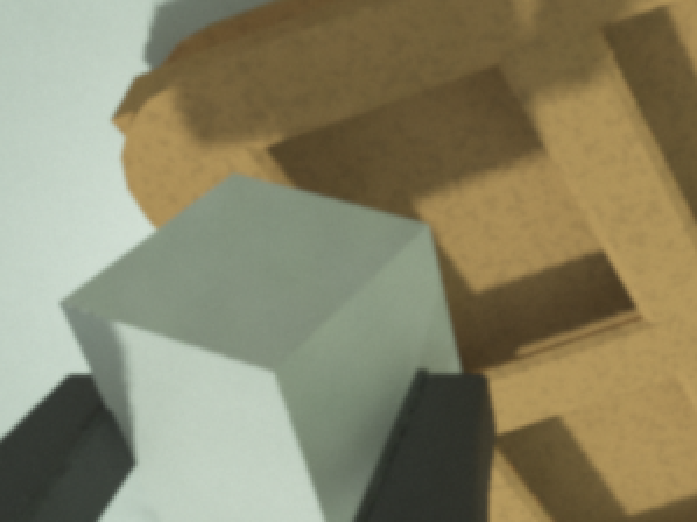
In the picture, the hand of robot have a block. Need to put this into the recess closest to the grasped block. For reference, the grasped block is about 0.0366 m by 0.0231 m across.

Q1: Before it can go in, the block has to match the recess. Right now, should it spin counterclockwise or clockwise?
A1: counterclockwise
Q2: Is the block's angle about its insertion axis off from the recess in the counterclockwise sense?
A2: No.
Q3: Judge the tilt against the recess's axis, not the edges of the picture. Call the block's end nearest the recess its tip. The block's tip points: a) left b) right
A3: b
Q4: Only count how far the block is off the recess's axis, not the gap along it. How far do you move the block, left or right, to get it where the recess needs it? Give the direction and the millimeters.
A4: 9.1 mm right
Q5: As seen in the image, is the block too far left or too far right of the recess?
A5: Too far left
